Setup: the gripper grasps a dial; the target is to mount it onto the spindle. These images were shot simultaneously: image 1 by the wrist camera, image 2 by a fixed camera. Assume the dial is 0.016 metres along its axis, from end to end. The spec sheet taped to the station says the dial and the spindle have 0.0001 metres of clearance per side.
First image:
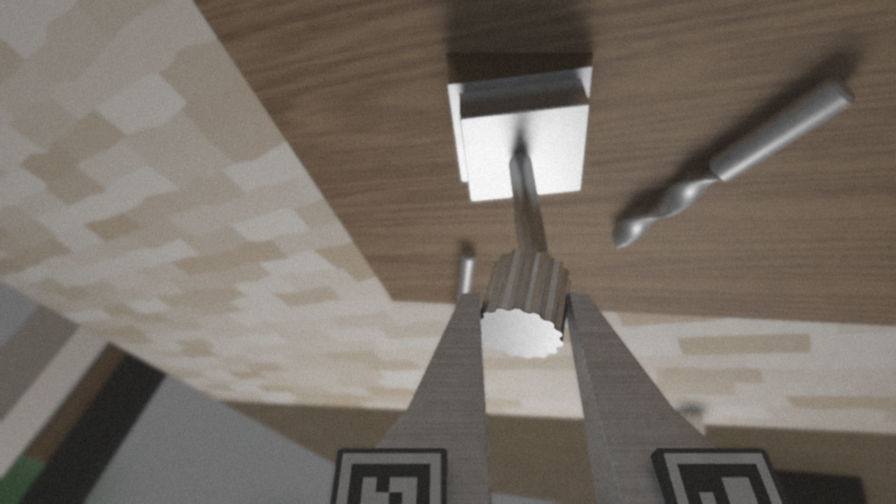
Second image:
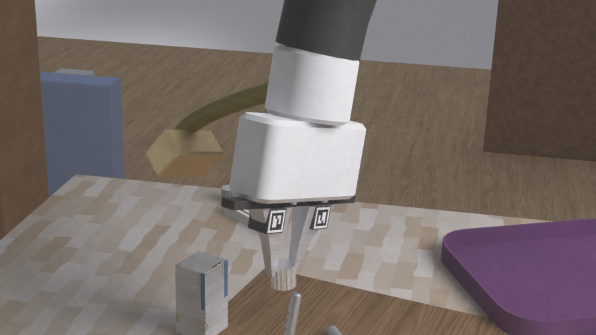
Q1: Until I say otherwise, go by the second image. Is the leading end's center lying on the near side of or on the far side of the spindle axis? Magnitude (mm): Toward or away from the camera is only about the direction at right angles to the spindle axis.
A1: 3.0 mm to the far side
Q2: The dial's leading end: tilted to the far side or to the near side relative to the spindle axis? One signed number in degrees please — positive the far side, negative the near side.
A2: +12
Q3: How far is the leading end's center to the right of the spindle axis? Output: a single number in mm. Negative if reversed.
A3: -9.9
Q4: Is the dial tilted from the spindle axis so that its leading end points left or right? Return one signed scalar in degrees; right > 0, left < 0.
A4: +10
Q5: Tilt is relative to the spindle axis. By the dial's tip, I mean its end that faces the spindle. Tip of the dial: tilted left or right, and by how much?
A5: Right by 10°
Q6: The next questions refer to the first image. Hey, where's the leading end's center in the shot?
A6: [531, 275]
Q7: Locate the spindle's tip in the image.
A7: [538, 288]
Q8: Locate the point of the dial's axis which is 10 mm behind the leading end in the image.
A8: [523, 310]
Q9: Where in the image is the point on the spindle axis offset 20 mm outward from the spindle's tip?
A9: [550, 362]
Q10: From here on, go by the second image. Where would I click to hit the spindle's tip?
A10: [296, 293]
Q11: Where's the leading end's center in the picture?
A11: [283, 285]
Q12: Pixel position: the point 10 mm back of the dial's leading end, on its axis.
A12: [283, 272]
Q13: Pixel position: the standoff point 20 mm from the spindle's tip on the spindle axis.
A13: [301, 265]
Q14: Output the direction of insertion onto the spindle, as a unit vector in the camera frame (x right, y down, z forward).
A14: [-0.17, 0.98, 0.14]
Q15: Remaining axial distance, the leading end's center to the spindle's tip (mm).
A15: 3.1 mm
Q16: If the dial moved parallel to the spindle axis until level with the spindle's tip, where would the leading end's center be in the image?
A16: [282, 289]
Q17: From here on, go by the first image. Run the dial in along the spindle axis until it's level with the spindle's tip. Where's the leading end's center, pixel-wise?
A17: [529, 264]
